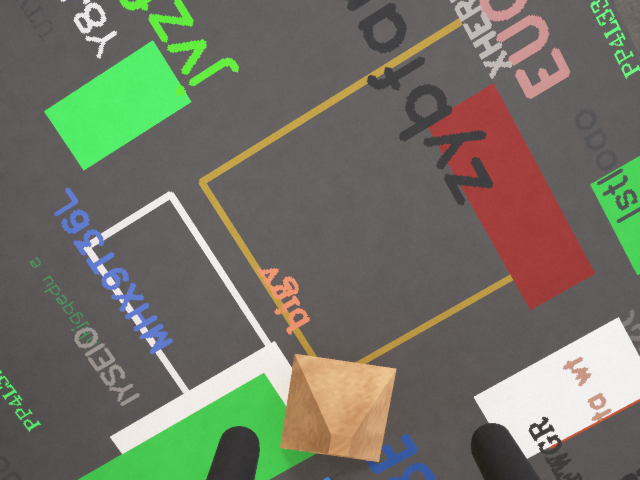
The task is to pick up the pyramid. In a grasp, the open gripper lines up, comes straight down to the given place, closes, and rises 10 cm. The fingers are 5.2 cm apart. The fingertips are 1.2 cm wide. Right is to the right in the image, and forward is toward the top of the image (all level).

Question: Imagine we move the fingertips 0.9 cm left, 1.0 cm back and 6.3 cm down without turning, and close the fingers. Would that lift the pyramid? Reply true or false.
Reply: false
